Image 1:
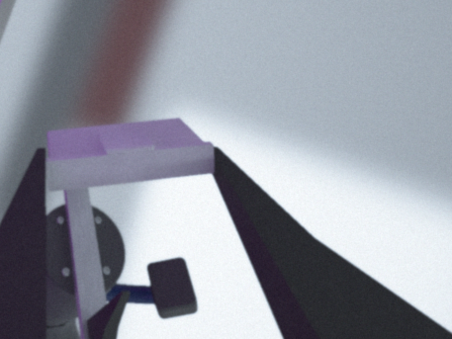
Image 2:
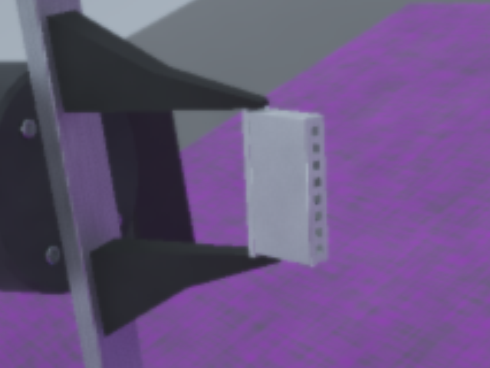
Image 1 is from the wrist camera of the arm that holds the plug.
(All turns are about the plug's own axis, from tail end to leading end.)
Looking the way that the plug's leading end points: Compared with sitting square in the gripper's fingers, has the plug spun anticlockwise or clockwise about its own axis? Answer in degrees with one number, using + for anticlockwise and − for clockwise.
+5
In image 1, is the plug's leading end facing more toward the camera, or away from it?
Away
